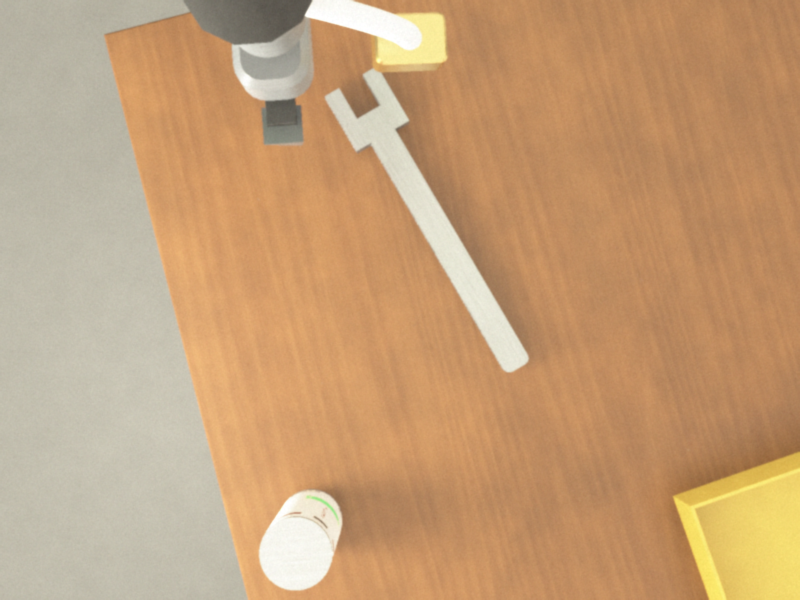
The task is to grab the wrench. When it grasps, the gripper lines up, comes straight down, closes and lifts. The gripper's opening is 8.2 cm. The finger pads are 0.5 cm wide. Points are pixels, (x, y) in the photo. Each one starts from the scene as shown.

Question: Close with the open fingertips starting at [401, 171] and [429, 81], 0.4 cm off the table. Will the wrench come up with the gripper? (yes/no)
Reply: no

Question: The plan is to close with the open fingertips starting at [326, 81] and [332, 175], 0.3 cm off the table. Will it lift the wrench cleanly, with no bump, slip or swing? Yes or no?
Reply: No

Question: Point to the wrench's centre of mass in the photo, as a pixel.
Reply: [426, 211]

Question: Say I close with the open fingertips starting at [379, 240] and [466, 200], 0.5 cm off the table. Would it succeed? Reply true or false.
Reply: true

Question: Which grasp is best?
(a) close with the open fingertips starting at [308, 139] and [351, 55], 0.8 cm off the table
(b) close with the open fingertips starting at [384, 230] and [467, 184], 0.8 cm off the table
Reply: (b)

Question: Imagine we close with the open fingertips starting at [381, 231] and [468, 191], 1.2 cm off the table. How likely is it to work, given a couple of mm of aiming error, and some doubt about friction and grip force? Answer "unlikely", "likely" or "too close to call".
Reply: too close to call

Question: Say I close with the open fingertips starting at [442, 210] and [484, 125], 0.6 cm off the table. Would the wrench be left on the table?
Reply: Yes

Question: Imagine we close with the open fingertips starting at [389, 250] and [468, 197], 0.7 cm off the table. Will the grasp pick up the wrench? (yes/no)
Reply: yes
